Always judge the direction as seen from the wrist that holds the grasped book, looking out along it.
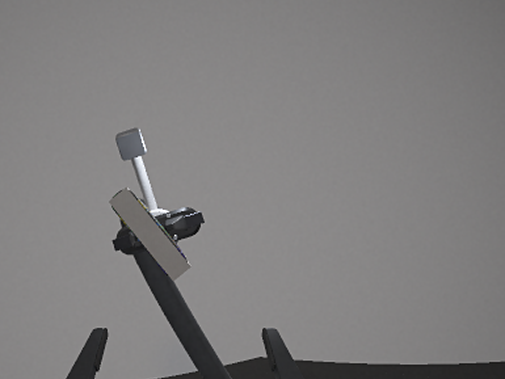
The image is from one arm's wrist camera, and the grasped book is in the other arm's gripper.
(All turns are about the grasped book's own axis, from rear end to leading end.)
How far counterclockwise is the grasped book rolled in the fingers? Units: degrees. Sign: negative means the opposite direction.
-21
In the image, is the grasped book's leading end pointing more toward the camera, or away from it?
Toward
